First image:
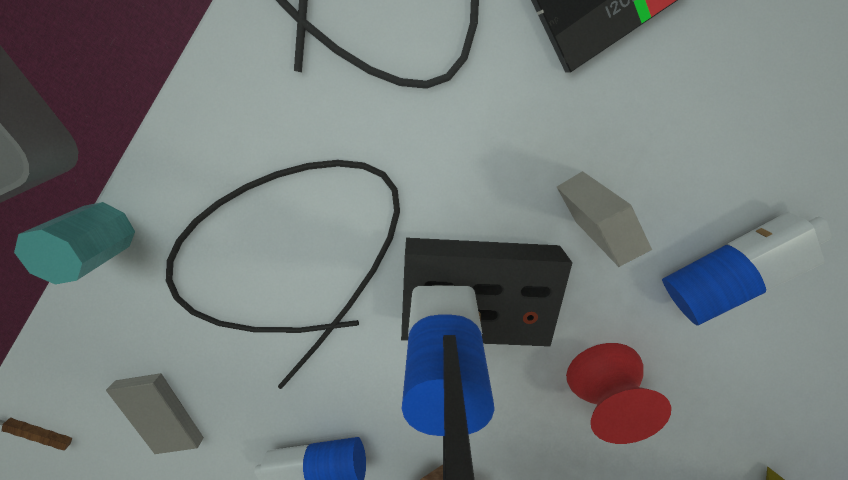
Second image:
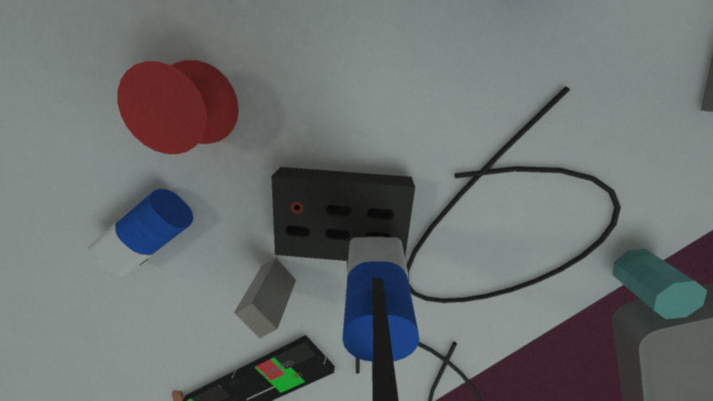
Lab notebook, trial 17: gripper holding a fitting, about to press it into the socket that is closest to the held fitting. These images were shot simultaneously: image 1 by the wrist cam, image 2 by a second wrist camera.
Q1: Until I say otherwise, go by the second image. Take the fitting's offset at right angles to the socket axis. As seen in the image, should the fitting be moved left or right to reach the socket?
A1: Right
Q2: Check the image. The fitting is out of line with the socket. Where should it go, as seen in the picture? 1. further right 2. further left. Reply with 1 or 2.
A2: 1
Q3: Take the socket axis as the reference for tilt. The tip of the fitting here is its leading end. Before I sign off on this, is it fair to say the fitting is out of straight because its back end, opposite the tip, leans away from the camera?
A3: Yes
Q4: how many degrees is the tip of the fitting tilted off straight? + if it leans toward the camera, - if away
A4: +2°
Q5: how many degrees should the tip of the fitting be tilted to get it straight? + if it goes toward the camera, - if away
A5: -2°
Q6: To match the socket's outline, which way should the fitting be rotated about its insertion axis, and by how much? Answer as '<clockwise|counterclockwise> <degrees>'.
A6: clockwise 4
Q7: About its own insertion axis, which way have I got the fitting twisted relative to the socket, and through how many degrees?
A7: Counterclockwise, through 4 degrees.
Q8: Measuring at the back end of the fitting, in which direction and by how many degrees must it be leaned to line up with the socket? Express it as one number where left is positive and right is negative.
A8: +2°
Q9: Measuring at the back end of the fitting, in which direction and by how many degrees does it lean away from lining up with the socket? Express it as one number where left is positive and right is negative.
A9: -2°
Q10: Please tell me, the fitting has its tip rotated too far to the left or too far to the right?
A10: Too far to the left.
